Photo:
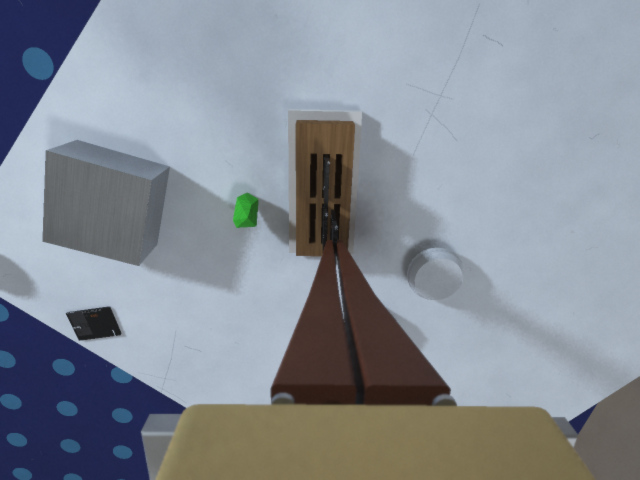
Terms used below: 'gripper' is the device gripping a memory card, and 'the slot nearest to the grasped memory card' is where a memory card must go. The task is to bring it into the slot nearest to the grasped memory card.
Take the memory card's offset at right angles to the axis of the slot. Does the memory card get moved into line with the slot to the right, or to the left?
right
